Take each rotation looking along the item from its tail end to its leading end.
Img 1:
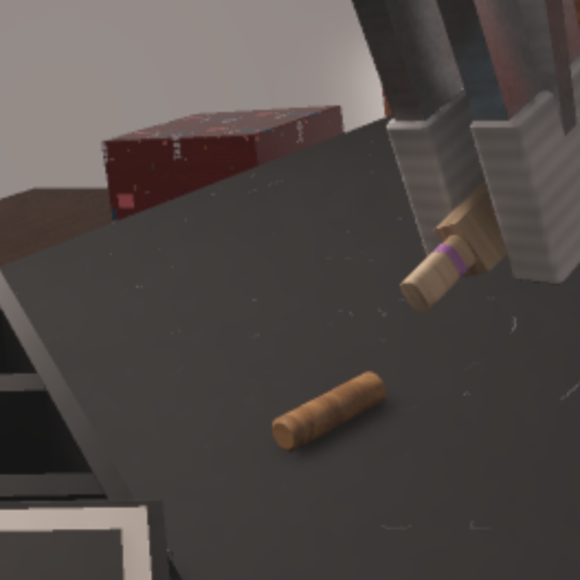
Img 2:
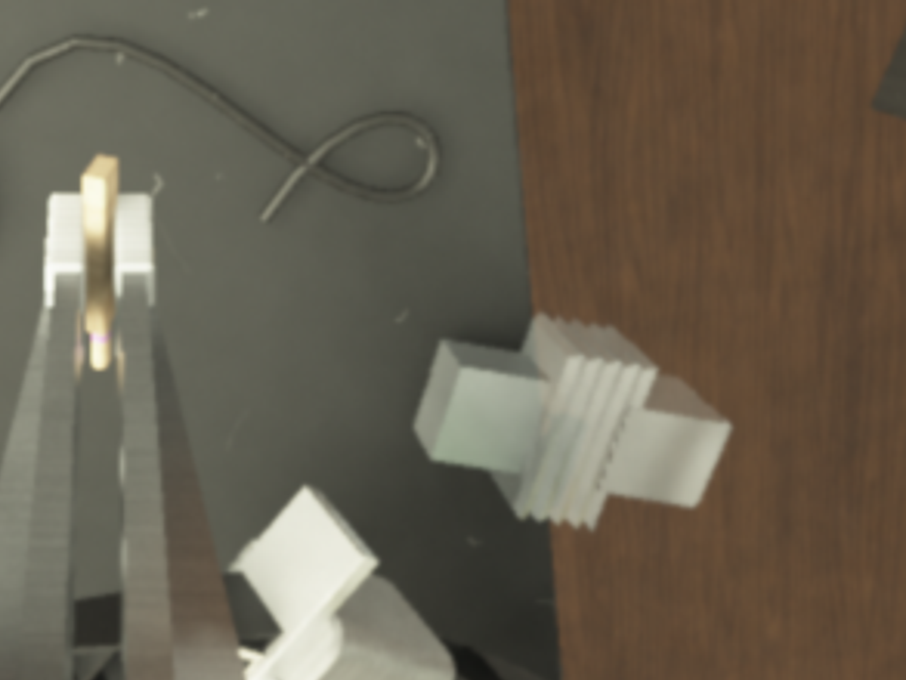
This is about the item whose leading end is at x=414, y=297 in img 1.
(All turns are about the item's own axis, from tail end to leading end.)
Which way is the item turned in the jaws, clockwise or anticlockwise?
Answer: Clockwise
